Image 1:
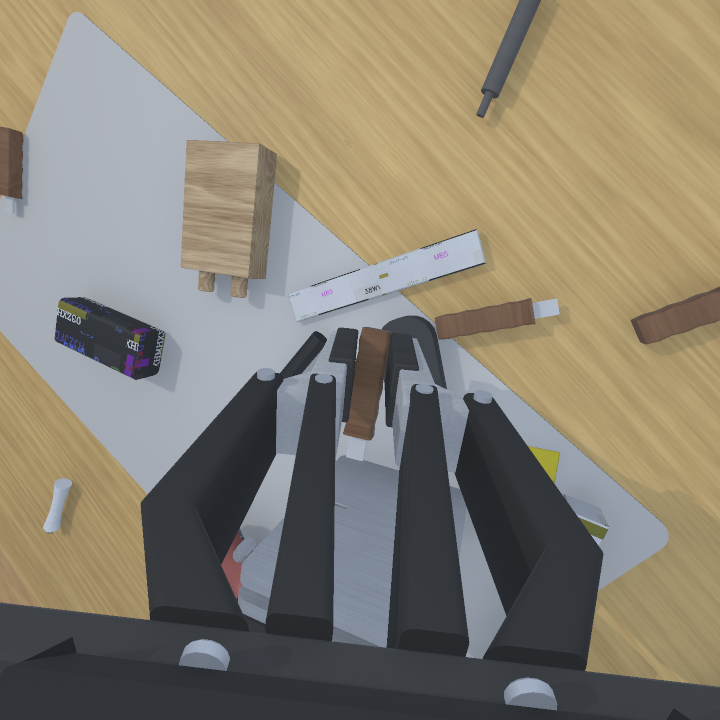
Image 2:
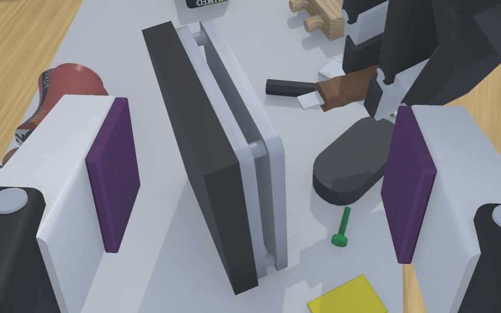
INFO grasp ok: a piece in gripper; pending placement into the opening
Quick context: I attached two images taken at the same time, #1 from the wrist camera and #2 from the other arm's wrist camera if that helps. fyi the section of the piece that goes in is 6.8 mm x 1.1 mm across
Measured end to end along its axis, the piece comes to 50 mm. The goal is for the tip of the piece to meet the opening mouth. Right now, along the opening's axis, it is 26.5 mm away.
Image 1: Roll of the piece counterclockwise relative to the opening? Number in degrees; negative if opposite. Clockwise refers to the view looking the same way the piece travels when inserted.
5

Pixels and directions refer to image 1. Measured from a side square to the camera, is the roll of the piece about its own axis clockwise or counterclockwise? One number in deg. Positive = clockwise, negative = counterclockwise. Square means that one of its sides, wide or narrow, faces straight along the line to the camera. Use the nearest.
10

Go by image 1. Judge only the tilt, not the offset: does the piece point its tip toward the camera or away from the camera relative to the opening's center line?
Toward

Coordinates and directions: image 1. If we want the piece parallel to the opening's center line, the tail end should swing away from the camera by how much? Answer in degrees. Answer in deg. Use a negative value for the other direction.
-5

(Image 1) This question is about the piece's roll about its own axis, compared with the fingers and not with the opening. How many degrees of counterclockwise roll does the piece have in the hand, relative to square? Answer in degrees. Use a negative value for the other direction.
-12

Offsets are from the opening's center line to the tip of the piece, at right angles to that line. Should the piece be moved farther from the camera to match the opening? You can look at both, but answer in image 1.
Yes

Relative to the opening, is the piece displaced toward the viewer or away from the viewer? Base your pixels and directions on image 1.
Toward the viewer

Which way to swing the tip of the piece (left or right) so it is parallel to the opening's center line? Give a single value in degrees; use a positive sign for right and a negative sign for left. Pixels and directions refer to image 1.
1
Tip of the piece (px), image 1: [354, 458]
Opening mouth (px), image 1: [338, 505]
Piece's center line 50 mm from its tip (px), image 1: [377, 329]
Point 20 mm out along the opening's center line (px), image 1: [345, 461]
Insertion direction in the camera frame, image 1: [-0.15, 0.97, 0.21]
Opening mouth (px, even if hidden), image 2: [238, 127]
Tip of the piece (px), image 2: [299, 103]
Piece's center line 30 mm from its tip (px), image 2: [362, 84]
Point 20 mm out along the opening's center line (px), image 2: [280, 111]
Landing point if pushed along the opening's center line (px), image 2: [241, 124]
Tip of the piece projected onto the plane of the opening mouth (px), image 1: [344, 519]

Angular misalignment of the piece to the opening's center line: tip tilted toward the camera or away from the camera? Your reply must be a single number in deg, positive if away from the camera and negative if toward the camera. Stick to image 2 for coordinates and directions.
-5

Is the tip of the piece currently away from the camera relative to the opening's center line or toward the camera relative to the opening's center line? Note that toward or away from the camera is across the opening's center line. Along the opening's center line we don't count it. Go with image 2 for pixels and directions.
Toward
